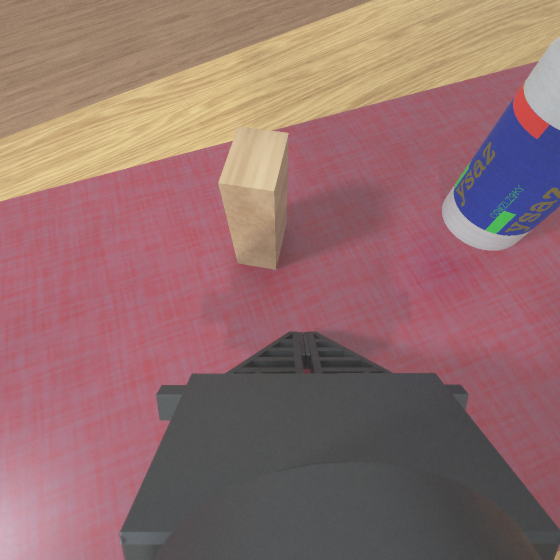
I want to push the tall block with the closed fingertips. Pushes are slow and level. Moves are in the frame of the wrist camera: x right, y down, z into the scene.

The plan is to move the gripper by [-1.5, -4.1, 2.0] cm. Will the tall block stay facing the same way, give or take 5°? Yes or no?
Yes

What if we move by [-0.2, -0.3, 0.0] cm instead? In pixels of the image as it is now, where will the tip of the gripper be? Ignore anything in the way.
[297, 331]

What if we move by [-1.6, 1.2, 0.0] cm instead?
[268, 365]

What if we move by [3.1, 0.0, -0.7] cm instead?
[374, 341]
